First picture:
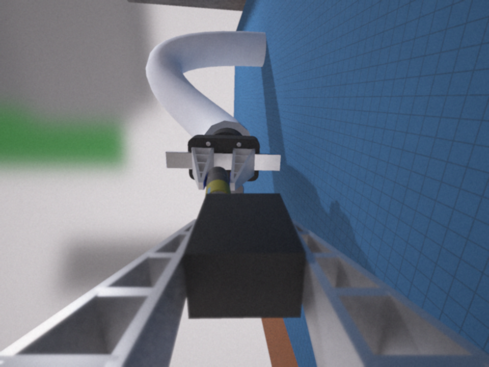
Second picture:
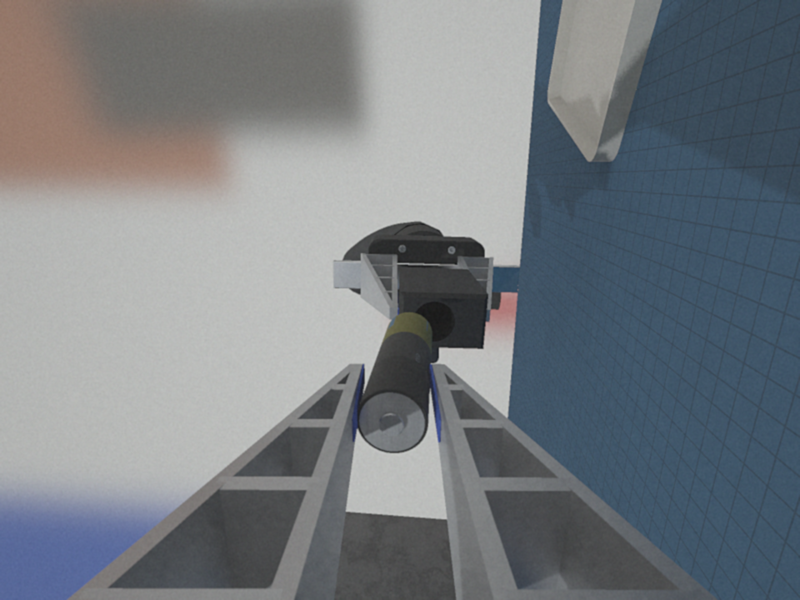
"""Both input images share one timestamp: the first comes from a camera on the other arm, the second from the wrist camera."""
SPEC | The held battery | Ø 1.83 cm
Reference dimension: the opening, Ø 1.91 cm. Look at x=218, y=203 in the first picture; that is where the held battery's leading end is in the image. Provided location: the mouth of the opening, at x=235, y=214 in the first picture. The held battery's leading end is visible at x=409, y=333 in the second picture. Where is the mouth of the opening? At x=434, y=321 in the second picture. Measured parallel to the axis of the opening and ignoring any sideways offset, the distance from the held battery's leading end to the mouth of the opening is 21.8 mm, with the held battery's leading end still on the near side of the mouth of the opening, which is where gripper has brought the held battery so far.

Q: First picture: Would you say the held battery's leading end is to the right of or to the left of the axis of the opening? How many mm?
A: 11.4 mm left
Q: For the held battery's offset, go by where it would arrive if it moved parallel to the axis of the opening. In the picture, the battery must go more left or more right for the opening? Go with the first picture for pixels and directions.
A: More right
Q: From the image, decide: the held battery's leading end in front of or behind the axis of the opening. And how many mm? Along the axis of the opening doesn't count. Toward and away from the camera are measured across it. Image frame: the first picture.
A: 3.6 mm behind
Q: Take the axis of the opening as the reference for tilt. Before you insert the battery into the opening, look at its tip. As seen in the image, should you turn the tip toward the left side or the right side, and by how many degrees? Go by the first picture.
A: The left side, 5 degrees
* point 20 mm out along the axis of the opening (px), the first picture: x=236, y=201
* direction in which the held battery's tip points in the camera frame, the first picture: [0.11, 0.30, -0.95]
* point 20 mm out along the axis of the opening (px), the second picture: x=438, y=337
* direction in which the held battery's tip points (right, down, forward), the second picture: [0.09, -0.26, 0.96]
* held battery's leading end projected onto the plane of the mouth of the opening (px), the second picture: x=408, y=317
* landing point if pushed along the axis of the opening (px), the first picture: x=215, y=217
